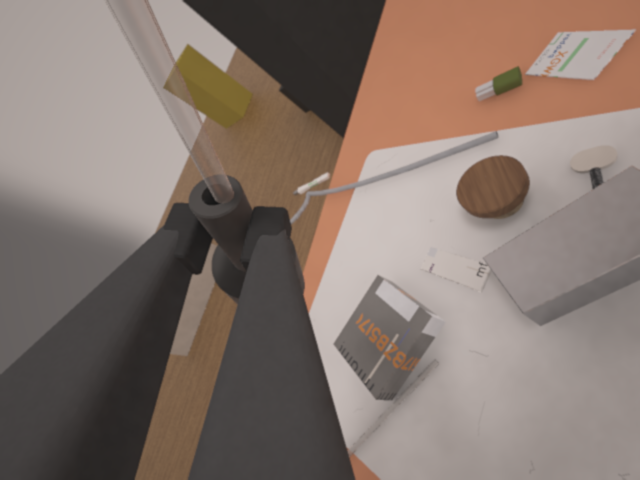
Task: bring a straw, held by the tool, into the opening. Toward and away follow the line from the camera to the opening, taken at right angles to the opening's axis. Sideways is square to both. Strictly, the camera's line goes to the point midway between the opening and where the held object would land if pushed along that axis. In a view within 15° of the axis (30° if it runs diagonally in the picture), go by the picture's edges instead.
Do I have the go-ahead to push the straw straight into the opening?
No. Move the straw 2 mm left and 2 mm away from the camera. Then push it straight in.
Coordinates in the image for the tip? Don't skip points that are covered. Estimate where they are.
(224, 195)
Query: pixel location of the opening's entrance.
(214, 194)
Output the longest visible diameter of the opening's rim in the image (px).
28 px
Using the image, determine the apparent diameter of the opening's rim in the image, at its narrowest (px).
20 px
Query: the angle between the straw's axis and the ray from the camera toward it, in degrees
40.6°
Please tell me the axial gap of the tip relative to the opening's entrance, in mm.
0 mm
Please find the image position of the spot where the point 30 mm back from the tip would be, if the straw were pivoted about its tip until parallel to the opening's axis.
(149, 62)
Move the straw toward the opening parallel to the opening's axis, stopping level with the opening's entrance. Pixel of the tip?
(224, 195)
